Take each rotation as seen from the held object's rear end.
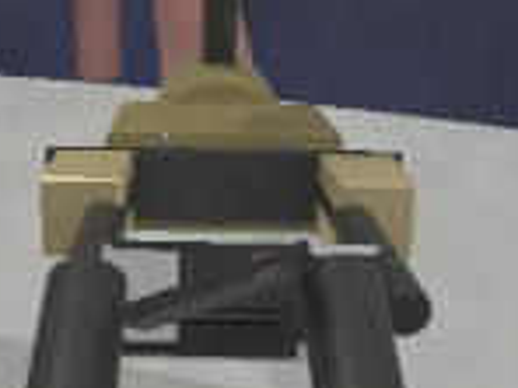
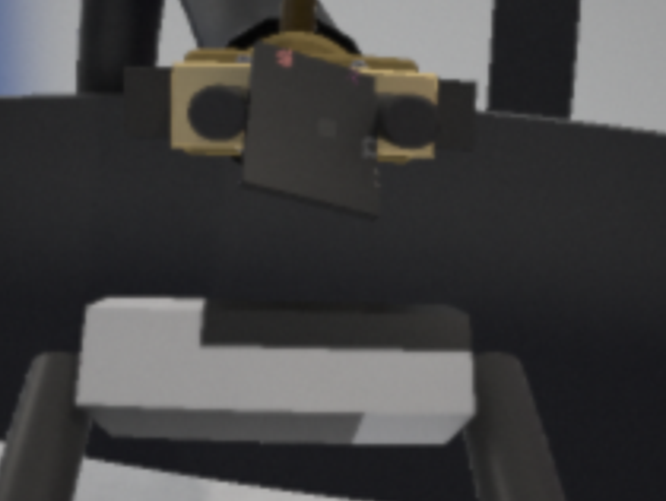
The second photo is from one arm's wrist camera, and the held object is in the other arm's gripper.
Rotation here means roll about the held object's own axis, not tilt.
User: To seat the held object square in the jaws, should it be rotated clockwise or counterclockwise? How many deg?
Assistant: 19° clockwise
